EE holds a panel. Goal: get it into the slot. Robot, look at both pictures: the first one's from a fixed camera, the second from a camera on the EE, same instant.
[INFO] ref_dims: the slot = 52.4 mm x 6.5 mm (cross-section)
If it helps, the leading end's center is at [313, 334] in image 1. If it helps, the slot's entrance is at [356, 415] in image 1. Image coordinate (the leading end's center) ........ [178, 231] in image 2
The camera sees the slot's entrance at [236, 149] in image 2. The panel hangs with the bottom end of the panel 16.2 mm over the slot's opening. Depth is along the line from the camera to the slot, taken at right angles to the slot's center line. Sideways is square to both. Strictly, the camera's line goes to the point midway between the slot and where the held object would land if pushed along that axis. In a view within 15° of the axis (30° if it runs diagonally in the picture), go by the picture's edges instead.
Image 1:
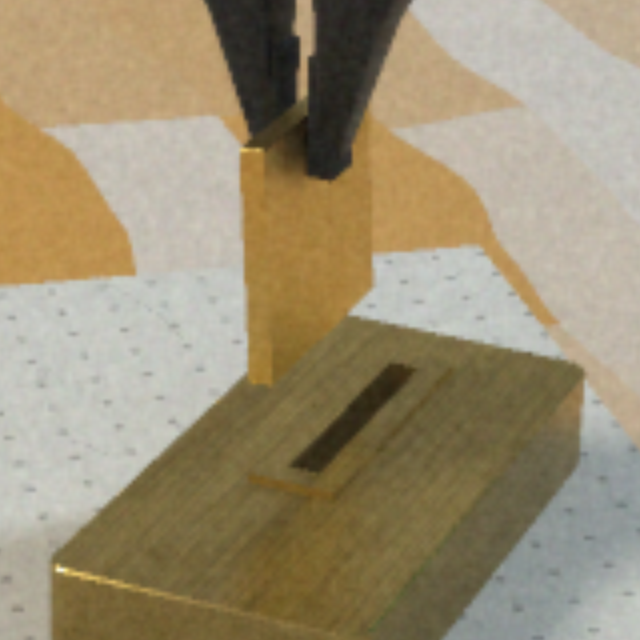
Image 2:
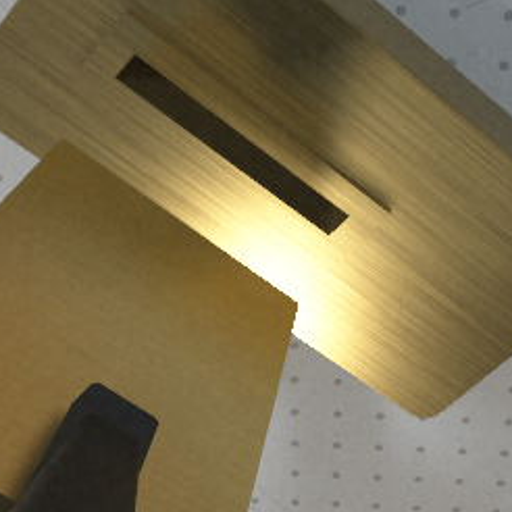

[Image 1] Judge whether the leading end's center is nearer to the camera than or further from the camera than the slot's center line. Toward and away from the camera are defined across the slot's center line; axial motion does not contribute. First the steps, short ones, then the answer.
Image 1: leading end at [313, 334], slot at [356, 415]
Image 2: leading end at [178, 231], slot at [236, 149]
Let g be the gap along the axis, d the offset away from image 1's camera, and s the offset to the right in image 1
s ≈ -9.2 mm
In image 1 it looks 16.3 mm out along the axis: 0.89 g + 0.46 d = 16.3
In image 2 it looks -3.1 mm across the axis (right is positive): -0.99 d - 0.12 s = -3.1
Solving: g = 16.1 mm, d = 4.2 mm
Answer: further
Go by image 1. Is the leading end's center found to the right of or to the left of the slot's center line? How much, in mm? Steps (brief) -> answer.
Leading end at [313, 334], slot at [356, 415]
Gap along the axis ≈ 16.2 mm
Pushed straight in, it lands at [311, 405]
Its miss has a component of 45.0 px to the left
Scale that way ≈ 4.92 px/mm
Offset = 45.0 / 4.92 = 9.1 mm
Answer: 9.1 mm left
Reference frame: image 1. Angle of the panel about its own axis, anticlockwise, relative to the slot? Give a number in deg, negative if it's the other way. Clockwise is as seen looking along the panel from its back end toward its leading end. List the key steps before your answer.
Across its leading end, its midline runs from [302, 332] to [324, 336]
Matched to the slot, that would run from [302, 332] to [324, 336]
So it's rolled about 0°
Answer: 0
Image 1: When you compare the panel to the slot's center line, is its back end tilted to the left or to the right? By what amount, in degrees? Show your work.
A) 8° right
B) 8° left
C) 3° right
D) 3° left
Leading end at [313, 334]
30 mm back along its center line: [308, 197]
If it were straight, that would be at [317, 198]
The difference has a component of 8.4 px to the left
At about 5.07 px/mm, that's 8.4 / 5.07 = 1.7 mm
Its back end leans asin(1.7 / 30) = 3° that way, so its leading end points to the right
Answer: D
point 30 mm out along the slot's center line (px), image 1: [360, 282]
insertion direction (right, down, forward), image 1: [-0.08, 0.89, 0.44]
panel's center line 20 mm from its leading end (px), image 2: [132, 319]
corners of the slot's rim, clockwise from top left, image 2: [134, 53], [349, 216], [328, 235], [114, 77]
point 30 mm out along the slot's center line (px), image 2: [190, 248]
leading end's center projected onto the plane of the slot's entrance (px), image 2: [204, 181]
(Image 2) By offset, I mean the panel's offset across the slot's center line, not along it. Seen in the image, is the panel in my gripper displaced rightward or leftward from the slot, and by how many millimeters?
Leftward, 2.9 mm
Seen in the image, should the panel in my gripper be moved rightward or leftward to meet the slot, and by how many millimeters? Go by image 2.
Rightward, 2.9 mm
